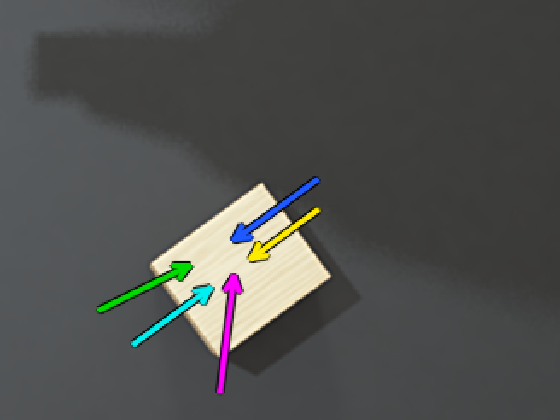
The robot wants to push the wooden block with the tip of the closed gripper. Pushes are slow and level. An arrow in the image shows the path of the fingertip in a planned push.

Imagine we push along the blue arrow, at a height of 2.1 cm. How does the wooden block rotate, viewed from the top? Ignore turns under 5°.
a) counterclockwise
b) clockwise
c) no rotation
a

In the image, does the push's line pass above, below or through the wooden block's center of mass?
Above it

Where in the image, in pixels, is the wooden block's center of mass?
(236, 271)

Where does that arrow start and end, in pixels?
From (316, 180) to (234, 239)
